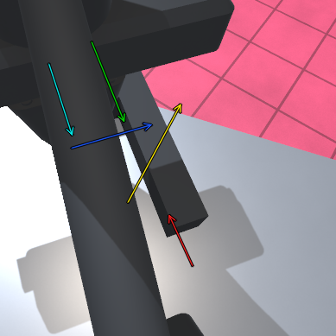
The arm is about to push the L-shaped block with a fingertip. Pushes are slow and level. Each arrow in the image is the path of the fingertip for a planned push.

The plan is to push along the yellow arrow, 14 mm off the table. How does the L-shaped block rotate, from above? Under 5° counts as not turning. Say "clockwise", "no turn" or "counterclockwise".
counterclockwise
